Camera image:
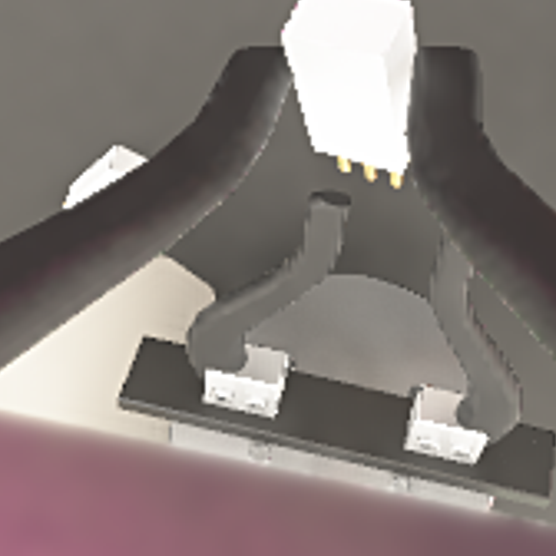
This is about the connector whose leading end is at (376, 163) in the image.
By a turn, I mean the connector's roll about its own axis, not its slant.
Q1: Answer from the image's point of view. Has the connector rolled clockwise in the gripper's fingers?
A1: Yes

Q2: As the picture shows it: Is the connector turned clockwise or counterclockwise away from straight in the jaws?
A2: Clockwise
